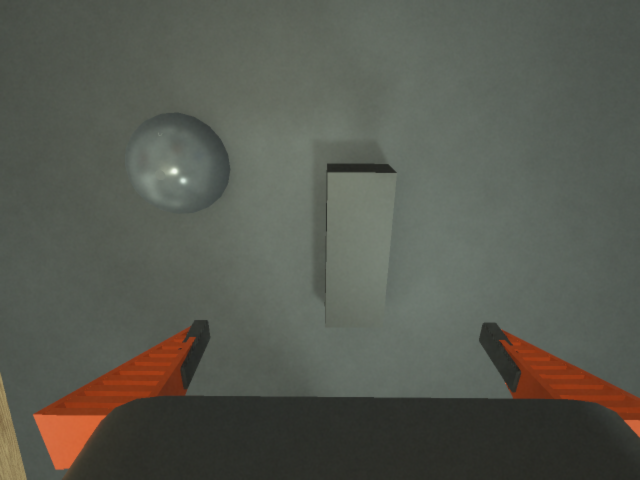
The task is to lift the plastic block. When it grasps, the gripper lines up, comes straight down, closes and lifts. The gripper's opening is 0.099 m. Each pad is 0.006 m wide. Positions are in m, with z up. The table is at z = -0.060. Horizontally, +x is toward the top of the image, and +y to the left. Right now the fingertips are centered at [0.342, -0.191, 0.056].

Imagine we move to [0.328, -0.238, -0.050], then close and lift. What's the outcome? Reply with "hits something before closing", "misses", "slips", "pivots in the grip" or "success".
hits something before closing
